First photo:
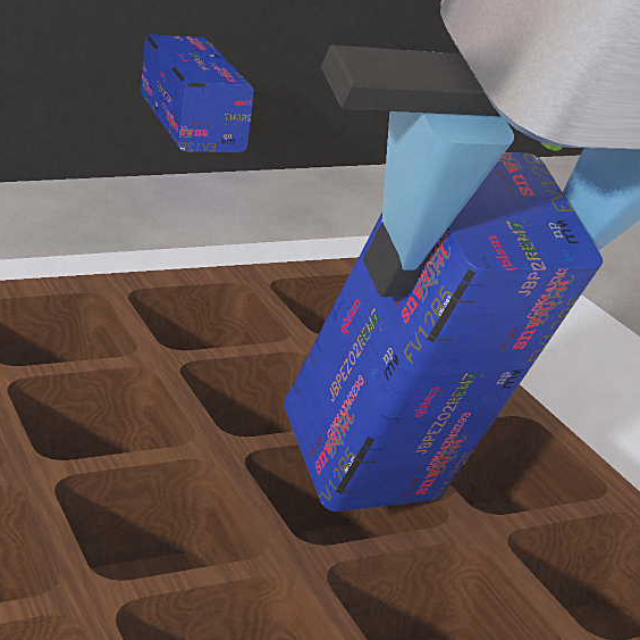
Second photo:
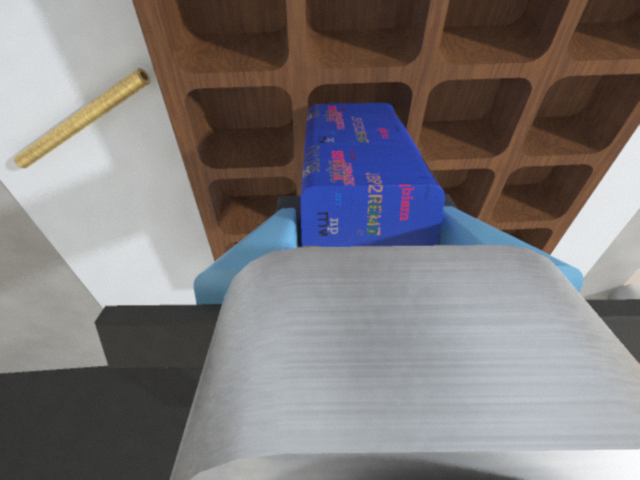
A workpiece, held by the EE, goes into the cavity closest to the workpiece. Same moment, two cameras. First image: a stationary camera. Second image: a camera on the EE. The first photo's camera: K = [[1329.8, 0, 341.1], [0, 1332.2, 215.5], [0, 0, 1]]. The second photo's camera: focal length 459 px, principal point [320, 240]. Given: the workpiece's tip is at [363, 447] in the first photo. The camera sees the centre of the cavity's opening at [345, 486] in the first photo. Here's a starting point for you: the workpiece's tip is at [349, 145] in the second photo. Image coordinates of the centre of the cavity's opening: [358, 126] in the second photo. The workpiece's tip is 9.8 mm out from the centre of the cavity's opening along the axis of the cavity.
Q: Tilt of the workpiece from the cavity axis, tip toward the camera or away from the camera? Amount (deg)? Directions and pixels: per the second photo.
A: Away, 24°

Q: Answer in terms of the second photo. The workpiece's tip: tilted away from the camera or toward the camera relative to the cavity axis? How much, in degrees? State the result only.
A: Away, 24°

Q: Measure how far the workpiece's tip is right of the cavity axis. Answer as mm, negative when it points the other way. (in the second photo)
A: -4.6

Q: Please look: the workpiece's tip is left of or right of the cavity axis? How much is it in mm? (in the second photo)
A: Left, 4.6 mm

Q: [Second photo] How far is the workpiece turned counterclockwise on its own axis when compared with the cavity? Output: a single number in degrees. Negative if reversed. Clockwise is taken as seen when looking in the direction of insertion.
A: 0

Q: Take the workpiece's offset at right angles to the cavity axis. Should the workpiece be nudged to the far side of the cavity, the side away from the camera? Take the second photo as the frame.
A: No

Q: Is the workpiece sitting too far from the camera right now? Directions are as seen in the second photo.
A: Yes
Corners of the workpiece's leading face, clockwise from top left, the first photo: [279, 396], [397, 387], [447, 498], [324, 513]
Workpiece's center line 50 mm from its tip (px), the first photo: [441, 316]
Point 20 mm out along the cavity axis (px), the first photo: [356, 417]
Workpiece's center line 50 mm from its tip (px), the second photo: [359, 193]
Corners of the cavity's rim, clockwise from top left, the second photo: [307, 84], [415, 81], [400, 161], [309, 165]
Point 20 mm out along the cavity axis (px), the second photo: [363, 158]
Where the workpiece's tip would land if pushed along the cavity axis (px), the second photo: [347, 130]
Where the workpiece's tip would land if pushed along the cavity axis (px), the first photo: [357, 480]

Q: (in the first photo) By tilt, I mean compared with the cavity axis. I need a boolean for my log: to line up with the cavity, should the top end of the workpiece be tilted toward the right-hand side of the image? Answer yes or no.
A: no

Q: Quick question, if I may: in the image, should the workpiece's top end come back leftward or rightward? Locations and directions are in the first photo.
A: It should come back 15° leftward.
